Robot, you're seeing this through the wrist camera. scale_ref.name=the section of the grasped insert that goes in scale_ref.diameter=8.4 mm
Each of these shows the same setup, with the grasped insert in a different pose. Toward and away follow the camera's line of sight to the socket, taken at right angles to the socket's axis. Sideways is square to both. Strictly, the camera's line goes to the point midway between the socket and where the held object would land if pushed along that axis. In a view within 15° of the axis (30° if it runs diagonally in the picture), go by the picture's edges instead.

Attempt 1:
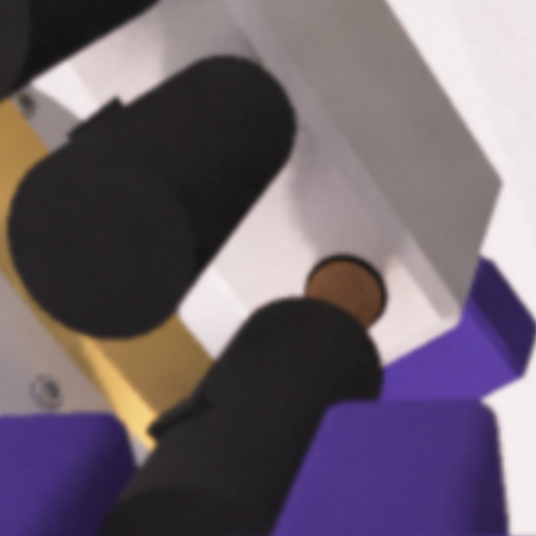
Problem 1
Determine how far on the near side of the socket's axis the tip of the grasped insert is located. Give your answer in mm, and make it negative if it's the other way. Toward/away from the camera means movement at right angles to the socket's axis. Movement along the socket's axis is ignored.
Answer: 0.0
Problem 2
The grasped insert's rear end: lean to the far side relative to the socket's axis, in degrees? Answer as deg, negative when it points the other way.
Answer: 0

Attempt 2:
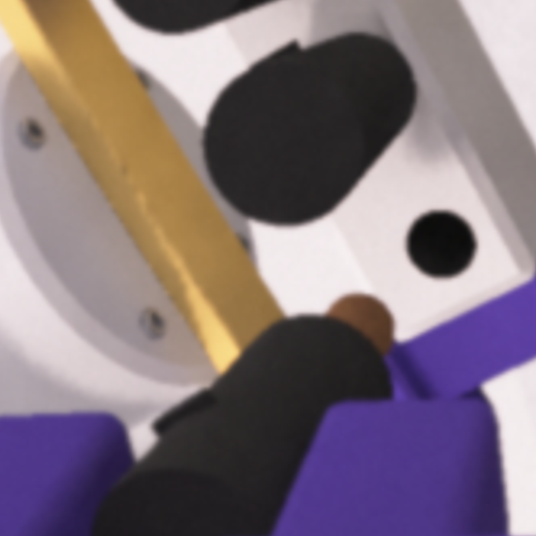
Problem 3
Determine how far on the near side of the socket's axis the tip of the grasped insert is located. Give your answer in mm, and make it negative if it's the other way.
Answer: -4.0
